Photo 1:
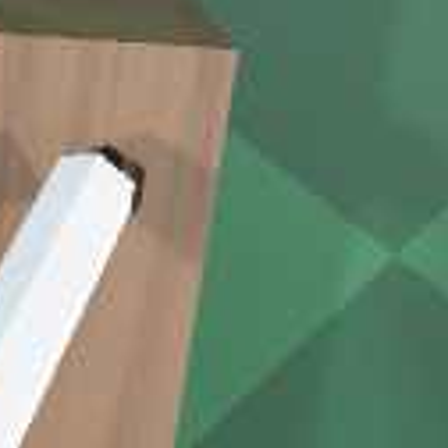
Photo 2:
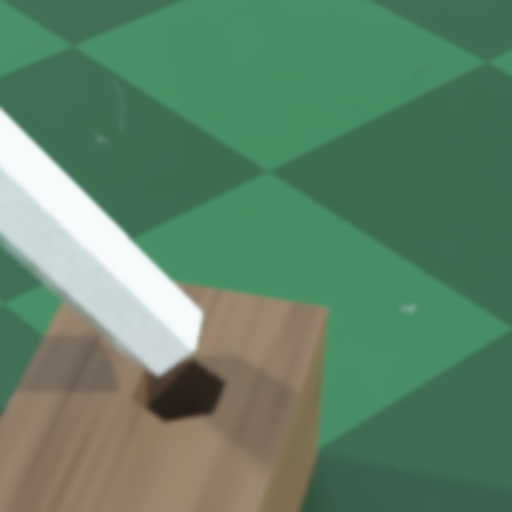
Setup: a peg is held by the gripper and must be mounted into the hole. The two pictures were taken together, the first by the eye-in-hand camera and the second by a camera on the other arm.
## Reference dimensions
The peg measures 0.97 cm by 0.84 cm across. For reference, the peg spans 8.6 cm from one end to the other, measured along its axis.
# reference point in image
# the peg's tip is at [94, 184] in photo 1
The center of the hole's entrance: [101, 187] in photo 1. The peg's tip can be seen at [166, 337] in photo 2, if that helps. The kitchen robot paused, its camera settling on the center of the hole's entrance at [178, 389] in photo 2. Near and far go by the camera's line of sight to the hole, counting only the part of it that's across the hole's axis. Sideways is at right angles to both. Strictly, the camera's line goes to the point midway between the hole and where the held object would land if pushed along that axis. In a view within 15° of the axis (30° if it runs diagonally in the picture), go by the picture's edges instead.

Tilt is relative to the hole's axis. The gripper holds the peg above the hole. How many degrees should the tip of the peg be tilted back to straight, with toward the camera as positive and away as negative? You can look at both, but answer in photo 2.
+12°
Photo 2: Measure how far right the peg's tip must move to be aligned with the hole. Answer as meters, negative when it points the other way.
0.001
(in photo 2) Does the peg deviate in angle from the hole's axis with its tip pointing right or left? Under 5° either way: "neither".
Right
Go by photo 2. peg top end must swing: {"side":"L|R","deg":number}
{"side":"R","deg":33}
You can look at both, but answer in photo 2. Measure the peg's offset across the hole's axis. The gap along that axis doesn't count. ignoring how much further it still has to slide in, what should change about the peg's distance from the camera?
make it closer
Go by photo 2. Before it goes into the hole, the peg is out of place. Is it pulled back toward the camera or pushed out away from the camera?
Pushed out
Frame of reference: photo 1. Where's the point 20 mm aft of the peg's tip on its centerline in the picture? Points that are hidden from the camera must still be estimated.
[29, 311]
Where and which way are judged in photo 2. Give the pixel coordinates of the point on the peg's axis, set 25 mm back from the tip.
[24, 203]
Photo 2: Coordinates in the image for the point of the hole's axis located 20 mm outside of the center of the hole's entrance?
[176, 239]
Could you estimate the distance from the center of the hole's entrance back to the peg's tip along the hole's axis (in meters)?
0.005 m
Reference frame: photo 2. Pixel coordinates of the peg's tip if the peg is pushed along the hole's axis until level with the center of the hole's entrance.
[167, 370]
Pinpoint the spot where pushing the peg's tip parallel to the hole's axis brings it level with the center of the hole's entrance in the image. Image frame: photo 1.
[86, 165]
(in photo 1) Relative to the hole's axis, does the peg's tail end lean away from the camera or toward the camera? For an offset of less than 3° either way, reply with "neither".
Away
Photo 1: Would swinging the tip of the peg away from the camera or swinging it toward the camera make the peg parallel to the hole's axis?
Away
